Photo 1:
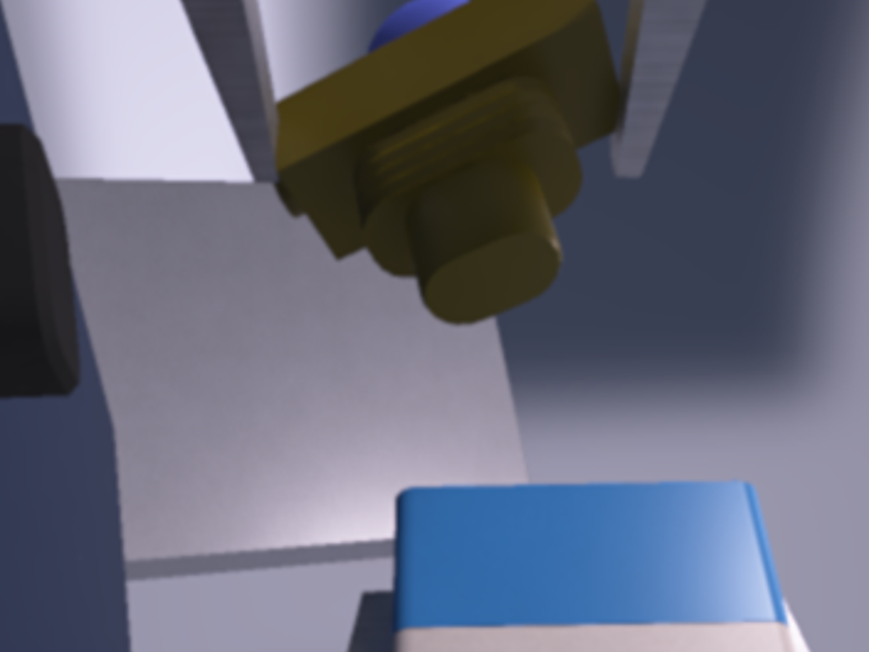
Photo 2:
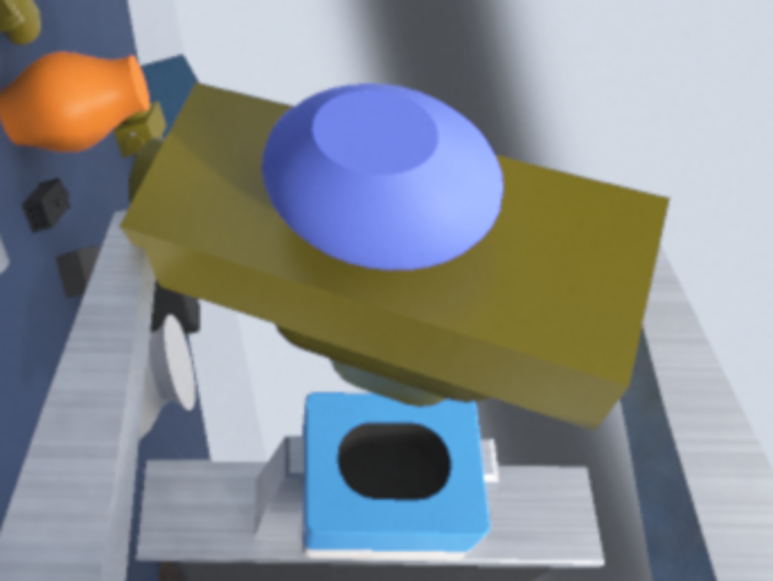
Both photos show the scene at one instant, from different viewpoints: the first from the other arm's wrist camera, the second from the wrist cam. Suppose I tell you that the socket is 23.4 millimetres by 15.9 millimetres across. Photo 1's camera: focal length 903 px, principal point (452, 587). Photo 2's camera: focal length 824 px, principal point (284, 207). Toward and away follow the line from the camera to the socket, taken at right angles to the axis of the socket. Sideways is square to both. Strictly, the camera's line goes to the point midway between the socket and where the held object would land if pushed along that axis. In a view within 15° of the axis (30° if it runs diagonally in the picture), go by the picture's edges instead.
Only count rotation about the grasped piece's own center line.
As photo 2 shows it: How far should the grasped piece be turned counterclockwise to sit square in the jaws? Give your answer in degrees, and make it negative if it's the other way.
21
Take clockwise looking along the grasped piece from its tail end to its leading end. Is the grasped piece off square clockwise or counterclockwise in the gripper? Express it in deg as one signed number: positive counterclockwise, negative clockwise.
-21
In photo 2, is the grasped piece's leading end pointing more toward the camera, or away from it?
away
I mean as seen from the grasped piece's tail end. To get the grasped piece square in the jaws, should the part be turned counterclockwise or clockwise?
counterclockwise
